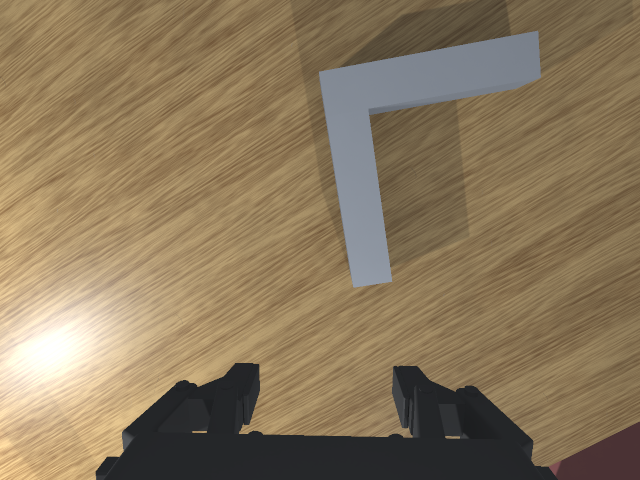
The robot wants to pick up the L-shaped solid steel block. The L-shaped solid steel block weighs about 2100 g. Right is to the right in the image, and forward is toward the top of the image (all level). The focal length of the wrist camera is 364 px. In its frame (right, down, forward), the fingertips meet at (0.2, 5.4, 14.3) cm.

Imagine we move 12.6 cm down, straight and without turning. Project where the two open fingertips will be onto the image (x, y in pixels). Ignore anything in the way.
(291, 282) and (362, 283)

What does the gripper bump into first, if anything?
Nothing

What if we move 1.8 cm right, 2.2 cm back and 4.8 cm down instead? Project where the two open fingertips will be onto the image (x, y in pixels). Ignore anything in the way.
(310, 366) and (408, 367)
